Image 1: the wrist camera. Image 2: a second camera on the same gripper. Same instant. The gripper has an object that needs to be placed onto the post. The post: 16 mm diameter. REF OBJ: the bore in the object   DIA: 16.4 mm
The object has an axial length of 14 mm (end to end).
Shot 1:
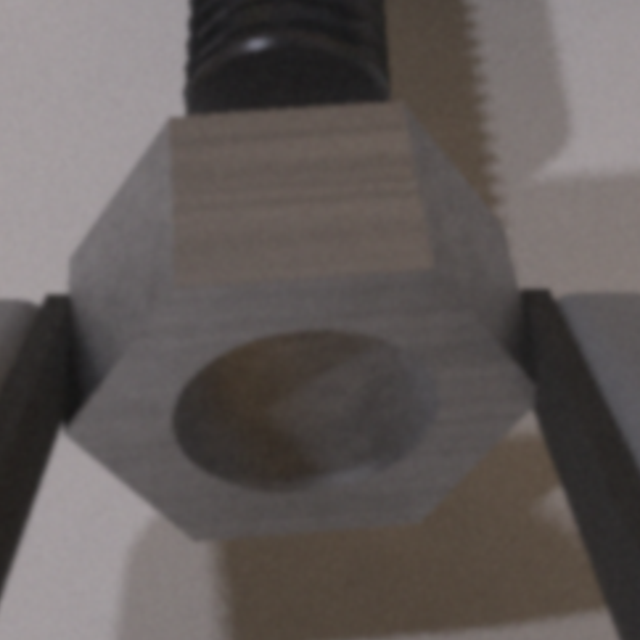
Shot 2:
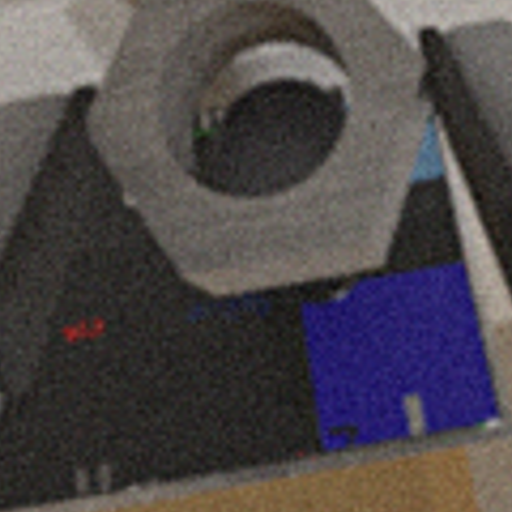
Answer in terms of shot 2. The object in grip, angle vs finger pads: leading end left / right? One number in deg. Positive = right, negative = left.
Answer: +4
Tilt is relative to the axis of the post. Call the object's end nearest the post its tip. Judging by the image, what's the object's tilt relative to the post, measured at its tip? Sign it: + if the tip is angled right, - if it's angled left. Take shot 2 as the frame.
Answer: 4°
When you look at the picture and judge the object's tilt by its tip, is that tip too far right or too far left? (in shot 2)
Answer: The tip is too far right.
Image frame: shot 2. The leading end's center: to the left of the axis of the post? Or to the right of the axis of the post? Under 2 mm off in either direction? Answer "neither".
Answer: neither
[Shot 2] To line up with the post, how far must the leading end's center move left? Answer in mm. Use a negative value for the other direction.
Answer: 0
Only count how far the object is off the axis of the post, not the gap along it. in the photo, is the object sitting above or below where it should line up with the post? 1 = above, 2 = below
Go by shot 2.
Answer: 2
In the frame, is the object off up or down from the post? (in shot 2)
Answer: down
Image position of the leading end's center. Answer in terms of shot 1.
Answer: (287, 240)
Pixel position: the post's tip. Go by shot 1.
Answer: (288, 116)
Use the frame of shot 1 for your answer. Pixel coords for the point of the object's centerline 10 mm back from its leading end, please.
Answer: (300, 364)
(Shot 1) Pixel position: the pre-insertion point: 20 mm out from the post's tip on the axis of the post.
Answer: (289, 342)
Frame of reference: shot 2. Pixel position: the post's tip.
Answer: (285, 152)
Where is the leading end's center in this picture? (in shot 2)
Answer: (277, 132)
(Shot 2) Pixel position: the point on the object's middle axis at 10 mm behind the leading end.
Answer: (259, 105)
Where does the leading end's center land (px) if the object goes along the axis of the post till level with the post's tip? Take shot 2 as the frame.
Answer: (287, 161)
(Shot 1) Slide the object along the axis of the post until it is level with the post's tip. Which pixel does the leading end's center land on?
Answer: (287, 107)
